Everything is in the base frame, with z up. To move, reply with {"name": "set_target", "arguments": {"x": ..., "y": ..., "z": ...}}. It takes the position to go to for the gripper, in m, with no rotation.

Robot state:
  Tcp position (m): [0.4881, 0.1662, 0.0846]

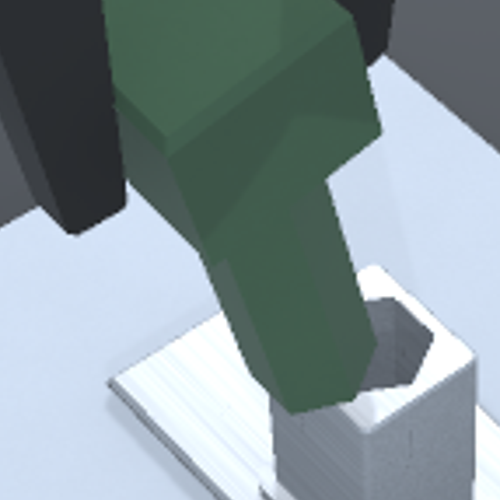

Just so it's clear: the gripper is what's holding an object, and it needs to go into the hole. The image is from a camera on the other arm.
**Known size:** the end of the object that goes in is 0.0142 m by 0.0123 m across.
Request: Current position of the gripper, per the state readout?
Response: [0.4881, 0.1662, 0.0846]
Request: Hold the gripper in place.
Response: {"name": "set_target", "arguments": {"x": 0.4881, "y": 0.1662, "z": 0.0846}}
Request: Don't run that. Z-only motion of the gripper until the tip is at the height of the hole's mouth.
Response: {"name": "set_target", "arguments": {"x": 0.4881, "y": 0.1662, "z": 0.0831}}
